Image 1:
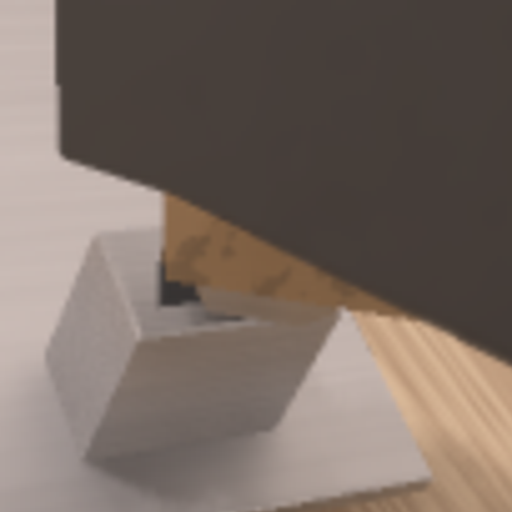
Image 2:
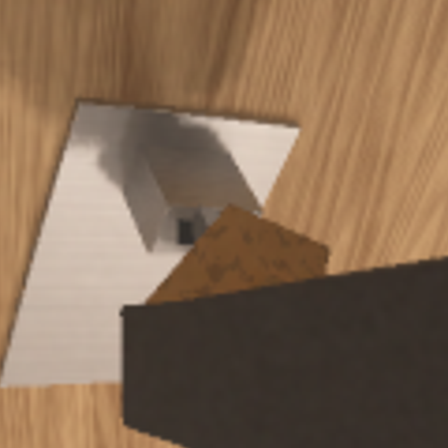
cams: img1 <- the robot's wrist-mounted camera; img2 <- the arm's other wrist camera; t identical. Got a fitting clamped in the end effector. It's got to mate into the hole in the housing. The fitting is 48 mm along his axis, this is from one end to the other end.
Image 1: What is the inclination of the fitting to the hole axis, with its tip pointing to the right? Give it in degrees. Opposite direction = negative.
0.0
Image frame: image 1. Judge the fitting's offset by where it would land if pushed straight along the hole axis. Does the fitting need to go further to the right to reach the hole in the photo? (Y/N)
N
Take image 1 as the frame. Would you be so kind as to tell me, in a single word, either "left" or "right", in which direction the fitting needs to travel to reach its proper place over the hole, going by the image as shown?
left
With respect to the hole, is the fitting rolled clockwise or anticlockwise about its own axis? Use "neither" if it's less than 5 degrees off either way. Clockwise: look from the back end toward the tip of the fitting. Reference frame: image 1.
Clockwise
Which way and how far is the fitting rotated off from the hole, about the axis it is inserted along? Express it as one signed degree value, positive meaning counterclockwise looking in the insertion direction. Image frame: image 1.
-19.0°
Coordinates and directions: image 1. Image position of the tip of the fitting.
[252, 304]
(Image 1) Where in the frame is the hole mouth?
[221, 270]
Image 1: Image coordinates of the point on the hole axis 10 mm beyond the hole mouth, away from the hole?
[258, 194]
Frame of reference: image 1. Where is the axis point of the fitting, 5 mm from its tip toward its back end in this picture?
[271, 267]
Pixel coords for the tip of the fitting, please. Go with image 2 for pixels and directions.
[210, 217]
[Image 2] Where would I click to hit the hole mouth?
[206, 233]
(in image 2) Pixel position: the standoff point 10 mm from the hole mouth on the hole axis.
[226, 272]
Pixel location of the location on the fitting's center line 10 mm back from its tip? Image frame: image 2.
[230, 256]
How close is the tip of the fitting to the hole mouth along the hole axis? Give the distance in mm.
0.6 mm
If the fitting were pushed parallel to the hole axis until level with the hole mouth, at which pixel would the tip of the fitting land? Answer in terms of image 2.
[209, 215]
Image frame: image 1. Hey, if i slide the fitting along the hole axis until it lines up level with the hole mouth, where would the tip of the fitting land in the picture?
[250, 308]
